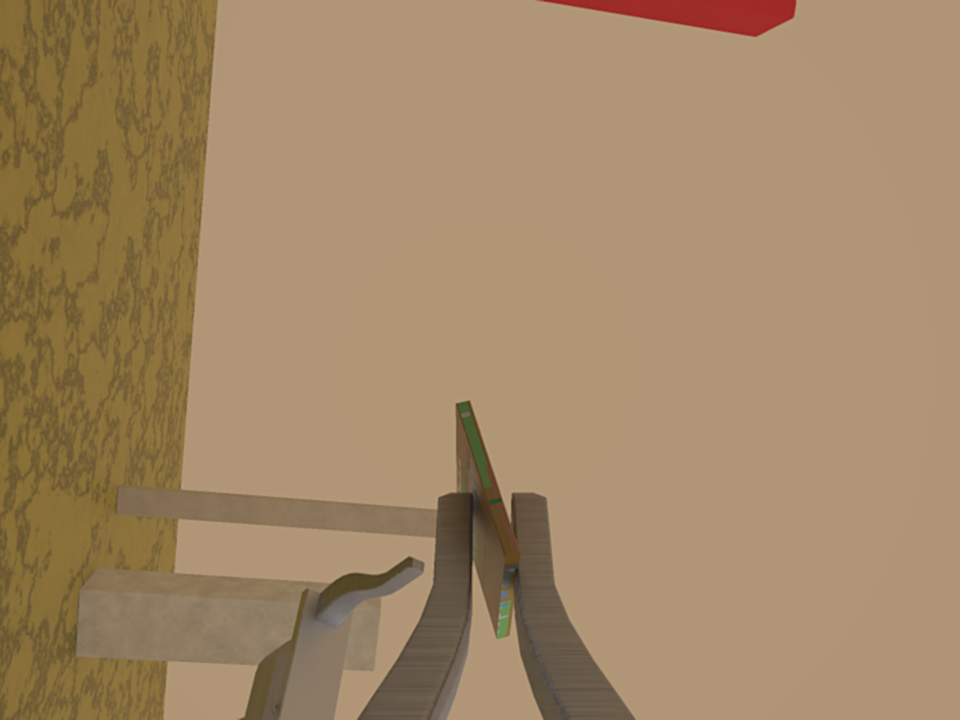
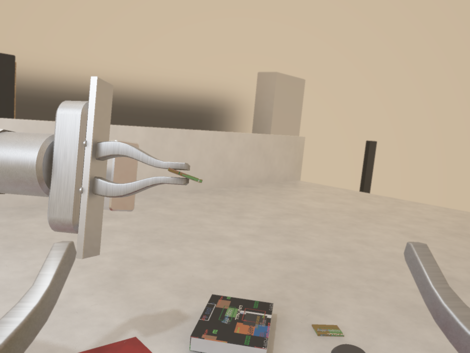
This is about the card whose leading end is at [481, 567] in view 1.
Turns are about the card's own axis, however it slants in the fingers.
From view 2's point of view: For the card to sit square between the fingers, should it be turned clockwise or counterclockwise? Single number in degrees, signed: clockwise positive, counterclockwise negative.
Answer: -15.9
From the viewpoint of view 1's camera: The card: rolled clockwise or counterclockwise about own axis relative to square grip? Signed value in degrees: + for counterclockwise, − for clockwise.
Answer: 15.9
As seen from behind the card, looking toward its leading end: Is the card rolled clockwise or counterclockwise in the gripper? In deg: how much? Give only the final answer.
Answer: Counterclockwise, 15.9°
